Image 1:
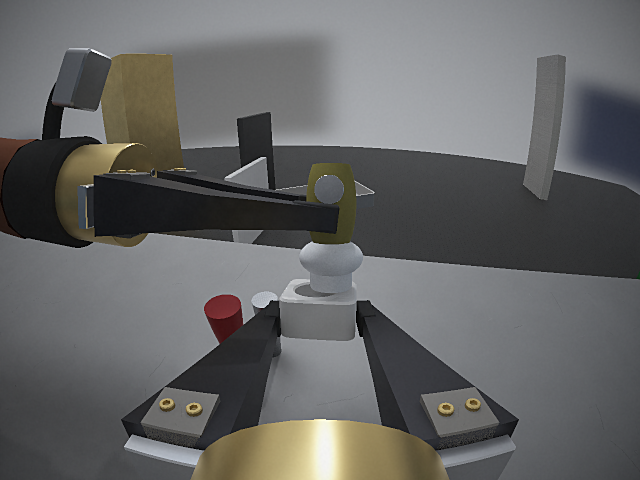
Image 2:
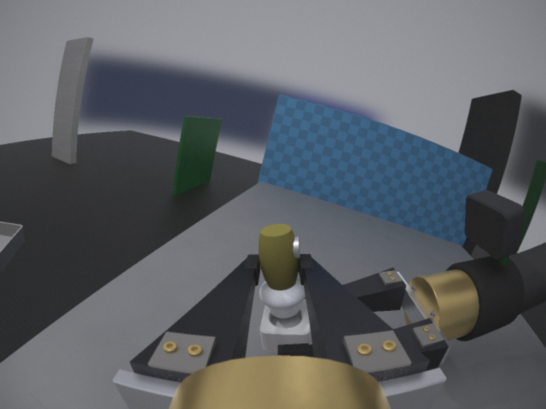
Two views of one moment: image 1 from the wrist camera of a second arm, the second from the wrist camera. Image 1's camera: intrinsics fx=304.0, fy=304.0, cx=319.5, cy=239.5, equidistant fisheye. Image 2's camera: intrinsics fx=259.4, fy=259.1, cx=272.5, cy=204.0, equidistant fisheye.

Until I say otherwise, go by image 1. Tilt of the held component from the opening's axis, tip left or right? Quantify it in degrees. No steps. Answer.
0°
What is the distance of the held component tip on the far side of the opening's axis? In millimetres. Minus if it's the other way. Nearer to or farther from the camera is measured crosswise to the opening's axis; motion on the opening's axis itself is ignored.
+1
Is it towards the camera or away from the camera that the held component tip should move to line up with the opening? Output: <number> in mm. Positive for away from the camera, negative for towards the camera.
-1
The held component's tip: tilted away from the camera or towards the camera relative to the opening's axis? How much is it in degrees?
towards, 3°
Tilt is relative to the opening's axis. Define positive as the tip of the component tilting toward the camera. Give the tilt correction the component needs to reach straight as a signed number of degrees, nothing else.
-3
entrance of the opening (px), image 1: (316,288)
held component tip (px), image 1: (330,287)
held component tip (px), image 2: (284,308)
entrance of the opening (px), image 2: (285,316)
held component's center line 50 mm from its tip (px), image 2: (277,247)
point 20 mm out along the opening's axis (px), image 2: (284,294)
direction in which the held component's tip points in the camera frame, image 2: [0.11, 0.95, 0.30]
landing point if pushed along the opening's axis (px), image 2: (284,309)
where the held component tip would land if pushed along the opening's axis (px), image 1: (330,288)
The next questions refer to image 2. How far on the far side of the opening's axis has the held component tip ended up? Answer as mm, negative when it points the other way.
+8
